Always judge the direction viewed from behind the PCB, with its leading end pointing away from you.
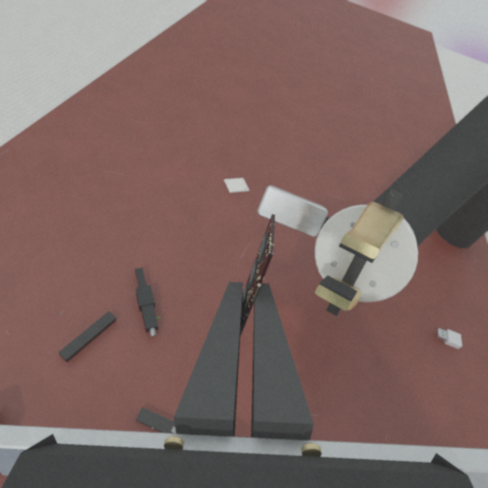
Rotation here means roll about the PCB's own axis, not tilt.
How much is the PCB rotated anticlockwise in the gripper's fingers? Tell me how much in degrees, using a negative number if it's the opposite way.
-14.5
